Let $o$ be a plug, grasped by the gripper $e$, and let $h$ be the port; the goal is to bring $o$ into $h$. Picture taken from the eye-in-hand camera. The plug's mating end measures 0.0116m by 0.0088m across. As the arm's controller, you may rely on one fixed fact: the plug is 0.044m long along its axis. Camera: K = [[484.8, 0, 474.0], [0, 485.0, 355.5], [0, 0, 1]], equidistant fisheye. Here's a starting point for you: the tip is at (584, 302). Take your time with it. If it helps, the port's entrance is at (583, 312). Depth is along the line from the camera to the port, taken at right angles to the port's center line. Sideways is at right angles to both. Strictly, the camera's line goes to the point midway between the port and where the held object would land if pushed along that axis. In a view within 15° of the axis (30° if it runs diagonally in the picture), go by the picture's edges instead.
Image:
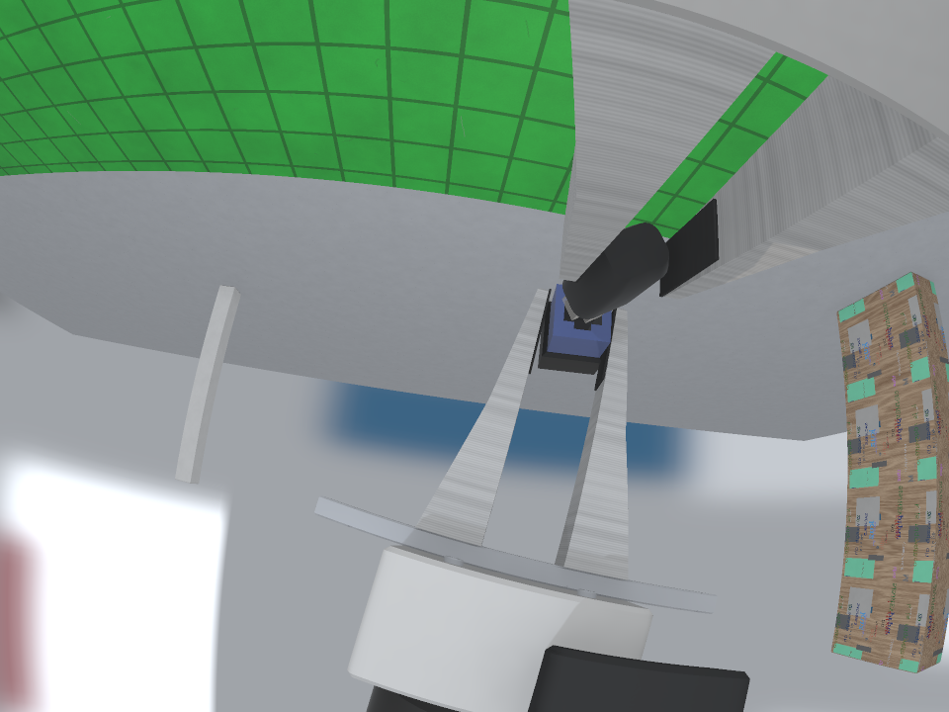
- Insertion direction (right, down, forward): [0.03, 0.29, 0.96]
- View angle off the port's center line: 25°
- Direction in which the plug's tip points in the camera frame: [-0.03, 0.14, 0.99]
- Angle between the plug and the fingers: 0°
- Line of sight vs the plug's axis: 20°
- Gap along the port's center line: 9.2 mm
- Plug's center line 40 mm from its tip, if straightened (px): (616, 229)
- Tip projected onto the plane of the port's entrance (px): (579, 314)

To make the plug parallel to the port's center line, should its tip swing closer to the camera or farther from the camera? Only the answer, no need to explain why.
Closer

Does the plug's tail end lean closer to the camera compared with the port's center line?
Yes

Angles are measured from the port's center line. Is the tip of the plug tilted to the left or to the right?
The tip is tilted to the left.

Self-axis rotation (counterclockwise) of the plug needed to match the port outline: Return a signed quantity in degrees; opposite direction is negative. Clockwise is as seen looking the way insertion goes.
-31

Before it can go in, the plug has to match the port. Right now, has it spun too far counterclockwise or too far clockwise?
counterclockwise

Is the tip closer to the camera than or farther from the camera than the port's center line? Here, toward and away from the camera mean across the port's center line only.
Closer

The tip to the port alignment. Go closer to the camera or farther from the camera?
Farther
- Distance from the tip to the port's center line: 1.6 mm
